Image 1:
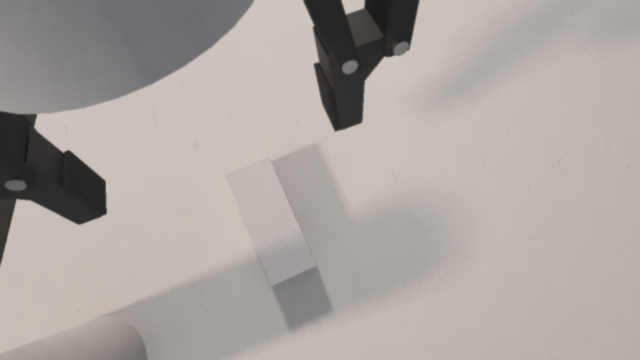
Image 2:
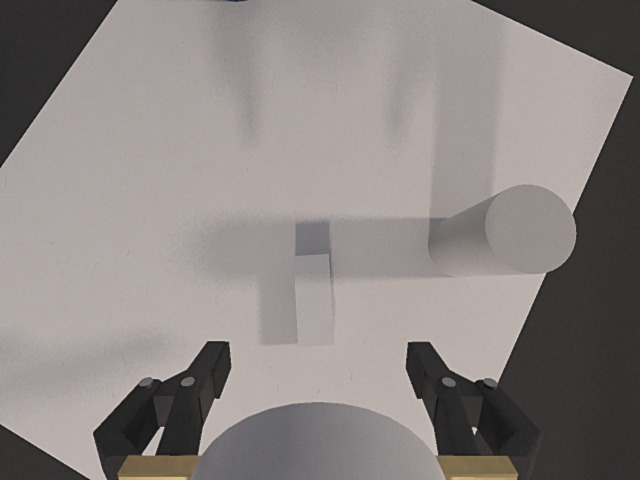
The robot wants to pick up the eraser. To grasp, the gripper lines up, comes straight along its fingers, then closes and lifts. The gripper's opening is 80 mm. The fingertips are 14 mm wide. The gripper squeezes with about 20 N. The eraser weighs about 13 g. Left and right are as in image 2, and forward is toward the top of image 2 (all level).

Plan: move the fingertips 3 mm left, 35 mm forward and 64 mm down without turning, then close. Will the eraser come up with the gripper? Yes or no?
Yes
